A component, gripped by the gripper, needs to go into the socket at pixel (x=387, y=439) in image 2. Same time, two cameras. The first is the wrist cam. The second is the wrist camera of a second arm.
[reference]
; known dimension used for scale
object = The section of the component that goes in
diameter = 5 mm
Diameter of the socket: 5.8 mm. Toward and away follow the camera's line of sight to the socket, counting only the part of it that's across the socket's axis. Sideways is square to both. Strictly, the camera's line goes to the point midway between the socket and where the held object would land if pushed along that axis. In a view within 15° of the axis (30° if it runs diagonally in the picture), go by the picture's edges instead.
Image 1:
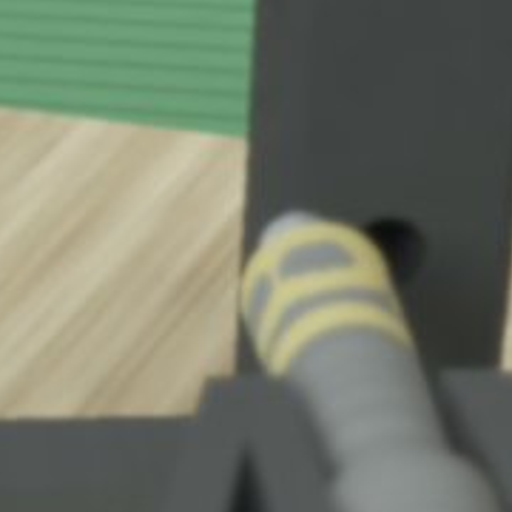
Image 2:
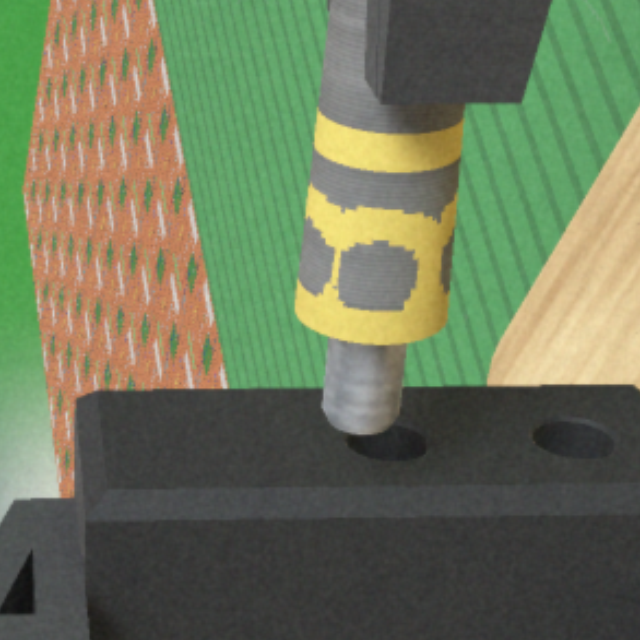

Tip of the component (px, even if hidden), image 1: (295, 242)
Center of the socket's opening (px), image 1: (387, 256)
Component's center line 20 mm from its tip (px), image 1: (346, 376)
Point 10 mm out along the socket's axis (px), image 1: (415, 317)
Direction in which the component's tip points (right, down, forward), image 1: [-0.04, -0.48, 0.88]
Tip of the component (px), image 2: (359, 419)
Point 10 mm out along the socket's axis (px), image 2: (401, 311)
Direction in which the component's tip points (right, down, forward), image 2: [0.00, 0.86, 0.51]
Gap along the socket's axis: 5.9 mm
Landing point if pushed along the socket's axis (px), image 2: (352, 495)
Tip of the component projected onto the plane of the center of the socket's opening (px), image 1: (283, 208)
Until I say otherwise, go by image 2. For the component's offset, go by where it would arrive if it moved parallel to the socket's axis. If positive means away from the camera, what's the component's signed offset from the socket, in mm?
-8.4 mm
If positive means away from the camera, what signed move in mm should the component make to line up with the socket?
+8.4 mm
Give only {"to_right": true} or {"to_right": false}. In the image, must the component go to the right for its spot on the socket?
{"to_right": true}
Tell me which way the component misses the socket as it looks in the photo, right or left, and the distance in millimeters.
Left, 2.0 millimeters
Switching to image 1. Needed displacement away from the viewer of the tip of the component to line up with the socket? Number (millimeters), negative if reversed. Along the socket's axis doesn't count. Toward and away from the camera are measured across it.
6.7
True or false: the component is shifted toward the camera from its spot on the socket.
True
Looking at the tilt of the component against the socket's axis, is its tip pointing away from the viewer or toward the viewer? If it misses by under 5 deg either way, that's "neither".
neither
